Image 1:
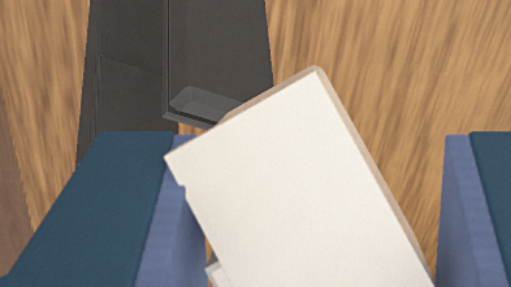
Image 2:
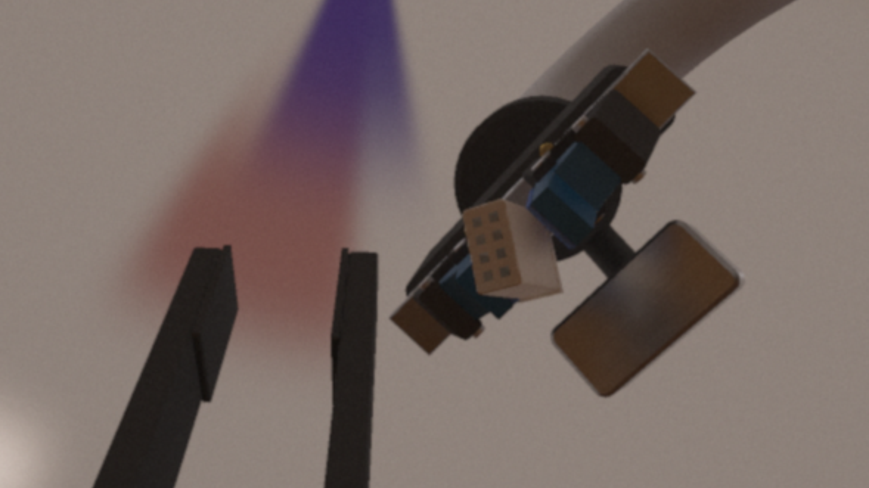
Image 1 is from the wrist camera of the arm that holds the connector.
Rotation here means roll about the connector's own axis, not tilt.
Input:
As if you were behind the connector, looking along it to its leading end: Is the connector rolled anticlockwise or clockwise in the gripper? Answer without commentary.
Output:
Anticlockwise
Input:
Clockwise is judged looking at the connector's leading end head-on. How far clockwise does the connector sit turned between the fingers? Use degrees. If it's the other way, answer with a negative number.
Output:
29
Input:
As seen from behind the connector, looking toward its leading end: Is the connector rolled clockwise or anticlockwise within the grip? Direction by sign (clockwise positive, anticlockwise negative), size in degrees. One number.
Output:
-29
